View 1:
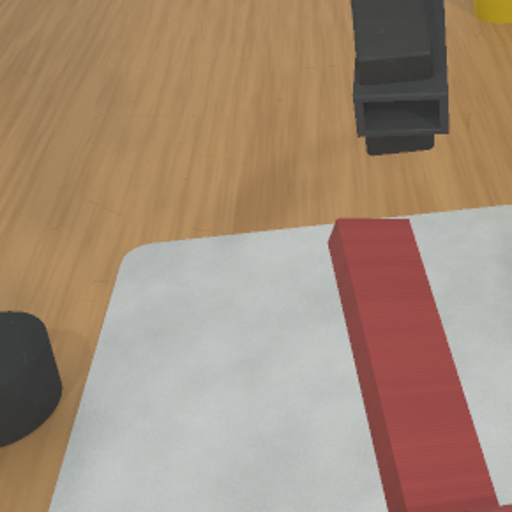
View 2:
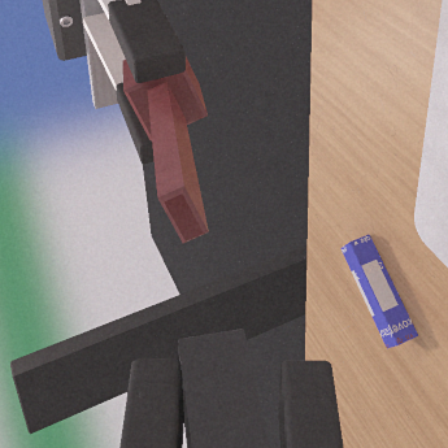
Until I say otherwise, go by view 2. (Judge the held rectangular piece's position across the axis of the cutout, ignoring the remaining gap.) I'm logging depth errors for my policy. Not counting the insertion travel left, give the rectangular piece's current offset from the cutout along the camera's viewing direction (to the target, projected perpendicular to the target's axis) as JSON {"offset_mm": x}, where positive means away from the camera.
{"offset_mm": -5.7}

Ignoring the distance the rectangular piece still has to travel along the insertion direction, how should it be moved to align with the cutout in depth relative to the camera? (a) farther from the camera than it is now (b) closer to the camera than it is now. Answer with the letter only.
a

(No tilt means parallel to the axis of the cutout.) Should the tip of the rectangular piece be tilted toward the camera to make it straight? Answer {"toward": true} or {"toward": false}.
{"toward": false}

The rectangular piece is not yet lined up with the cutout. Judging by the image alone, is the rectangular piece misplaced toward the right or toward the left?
Toward the left

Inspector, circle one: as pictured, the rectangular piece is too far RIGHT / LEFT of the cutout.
Left
